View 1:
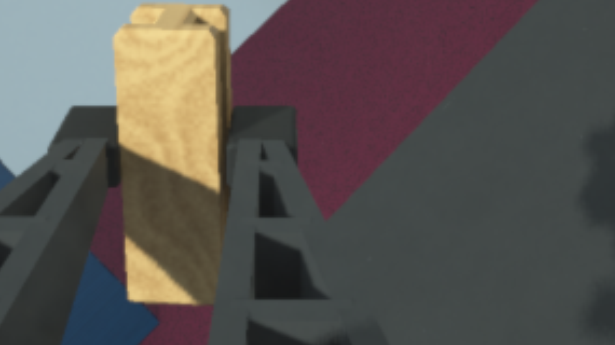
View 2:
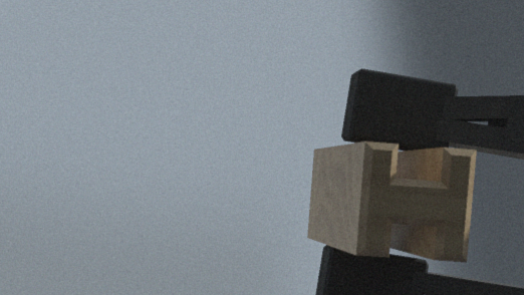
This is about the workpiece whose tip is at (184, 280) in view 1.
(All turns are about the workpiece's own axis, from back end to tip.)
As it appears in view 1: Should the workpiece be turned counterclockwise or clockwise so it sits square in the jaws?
counterclockwise
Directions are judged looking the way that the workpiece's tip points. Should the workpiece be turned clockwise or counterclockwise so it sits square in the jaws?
counterclockwise
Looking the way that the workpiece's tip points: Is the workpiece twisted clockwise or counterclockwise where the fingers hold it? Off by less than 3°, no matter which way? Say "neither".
clockwise
